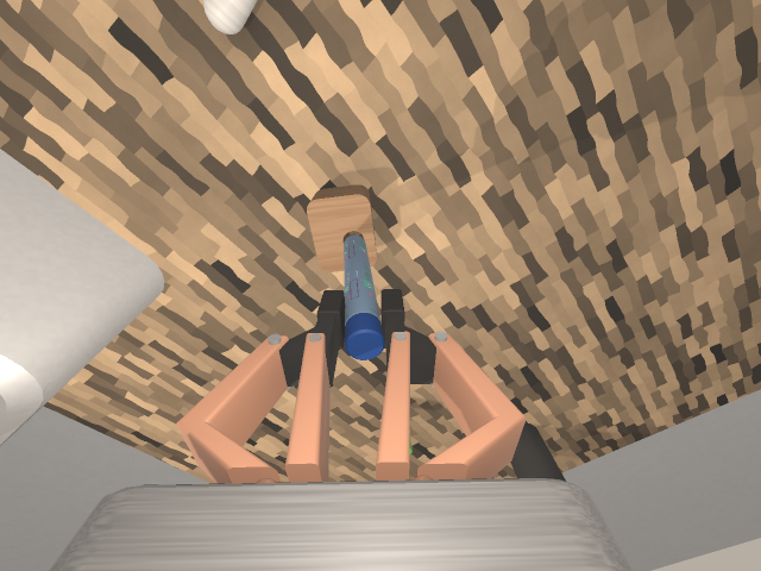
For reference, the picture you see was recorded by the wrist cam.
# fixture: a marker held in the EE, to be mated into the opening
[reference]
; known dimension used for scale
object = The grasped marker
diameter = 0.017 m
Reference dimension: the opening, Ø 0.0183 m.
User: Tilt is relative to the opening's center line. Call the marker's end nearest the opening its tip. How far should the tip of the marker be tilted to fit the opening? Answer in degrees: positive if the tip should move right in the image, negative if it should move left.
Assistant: +3.7°

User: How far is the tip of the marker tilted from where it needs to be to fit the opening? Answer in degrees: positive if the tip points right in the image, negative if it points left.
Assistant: -3.7°

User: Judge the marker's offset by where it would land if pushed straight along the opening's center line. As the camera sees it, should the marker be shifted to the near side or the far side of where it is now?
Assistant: the far side

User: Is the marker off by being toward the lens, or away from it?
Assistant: Toward the lens, 6.8 mm.
